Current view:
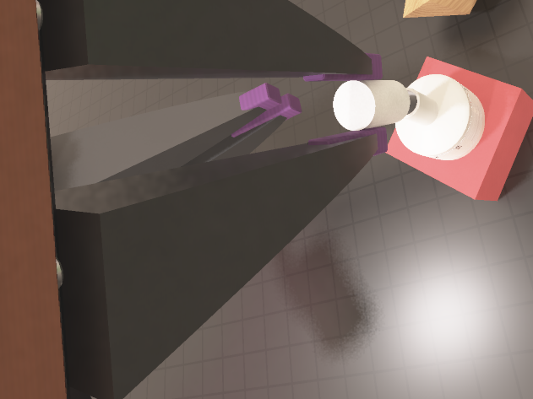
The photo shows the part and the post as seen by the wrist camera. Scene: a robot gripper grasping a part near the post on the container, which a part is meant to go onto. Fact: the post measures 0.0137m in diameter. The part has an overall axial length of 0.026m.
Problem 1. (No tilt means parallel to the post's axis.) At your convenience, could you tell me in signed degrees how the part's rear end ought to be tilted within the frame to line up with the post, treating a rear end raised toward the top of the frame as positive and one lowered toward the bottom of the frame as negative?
+15°

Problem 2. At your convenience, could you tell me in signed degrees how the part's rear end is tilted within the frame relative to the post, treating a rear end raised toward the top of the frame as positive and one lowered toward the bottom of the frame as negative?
-15°

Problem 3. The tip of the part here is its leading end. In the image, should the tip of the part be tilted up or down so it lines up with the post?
down

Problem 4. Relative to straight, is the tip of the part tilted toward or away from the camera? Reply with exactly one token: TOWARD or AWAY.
AWAY

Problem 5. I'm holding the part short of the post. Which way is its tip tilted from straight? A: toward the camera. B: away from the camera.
B

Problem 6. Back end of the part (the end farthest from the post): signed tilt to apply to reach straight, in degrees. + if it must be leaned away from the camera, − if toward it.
9°

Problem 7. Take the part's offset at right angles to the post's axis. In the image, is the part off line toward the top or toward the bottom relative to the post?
Toward the bottom

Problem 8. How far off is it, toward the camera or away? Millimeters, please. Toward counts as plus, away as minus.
+1.2 mm

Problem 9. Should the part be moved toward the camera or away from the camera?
away from the camera

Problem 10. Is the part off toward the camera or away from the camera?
toward the camera
